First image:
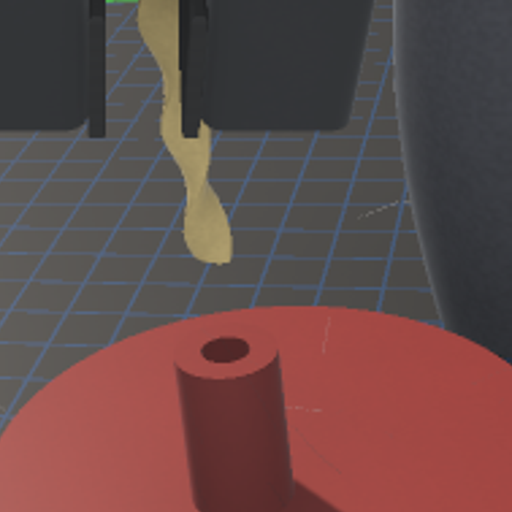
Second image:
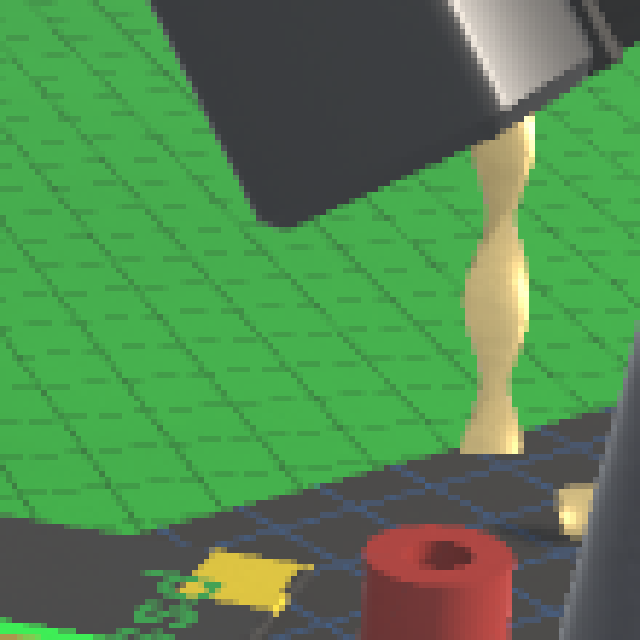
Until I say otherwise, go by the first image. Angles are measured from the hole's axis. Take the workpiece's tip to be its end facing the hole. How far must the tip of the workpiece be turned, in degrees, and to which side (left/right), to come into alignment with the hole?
4.3 degrees, left
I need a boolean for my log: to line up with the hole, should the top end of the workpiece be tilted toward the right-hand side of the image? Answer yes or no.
yes
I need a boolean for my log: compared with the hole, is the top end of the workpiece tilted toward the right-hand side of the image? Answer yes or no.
no
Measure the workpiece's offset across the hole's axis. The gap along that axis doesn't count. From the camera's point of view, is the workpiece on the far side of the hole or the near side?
The far side
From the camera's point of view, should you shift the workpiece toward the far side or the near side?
The near side
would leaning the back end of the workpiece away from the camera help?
yes
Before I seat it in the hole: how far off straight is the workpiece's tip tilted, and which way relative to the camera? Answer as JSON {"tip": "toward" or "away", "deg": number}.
{"tip": "away", "deg": 4.4}
